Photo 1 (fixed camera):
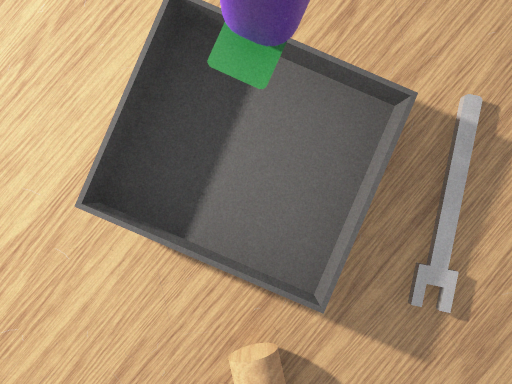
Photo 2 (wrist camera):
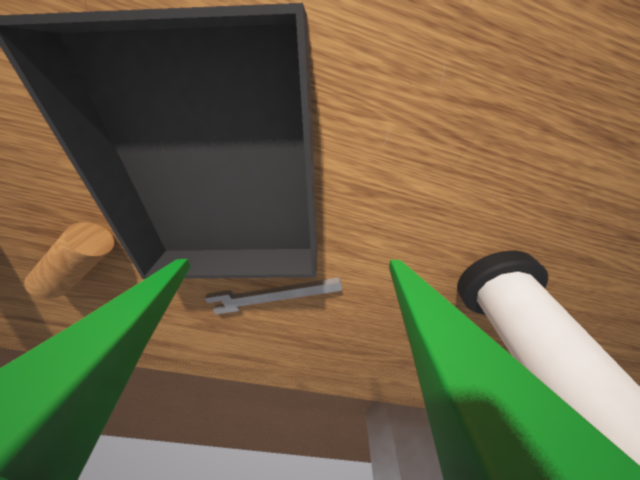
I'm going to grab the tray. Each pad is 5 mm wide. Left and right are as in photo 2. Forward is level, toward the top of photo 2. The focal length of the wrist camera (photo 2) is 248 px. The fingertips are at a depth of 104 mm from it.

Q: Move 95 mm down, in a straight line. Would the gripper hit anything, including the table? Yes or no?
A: No
